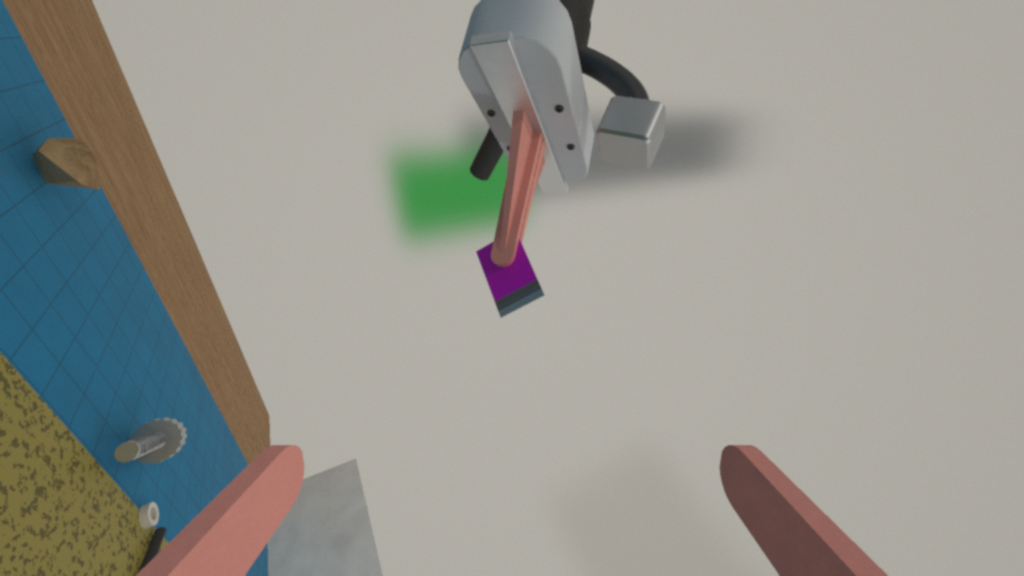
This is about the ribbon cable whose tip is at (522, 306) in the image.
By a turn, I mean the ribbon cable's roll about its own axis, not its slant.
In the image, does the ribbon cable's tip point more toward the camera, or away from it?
Toward
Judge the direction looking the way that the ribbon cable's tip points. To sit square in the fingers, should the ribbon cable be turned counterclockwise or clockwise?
Counterclockwise
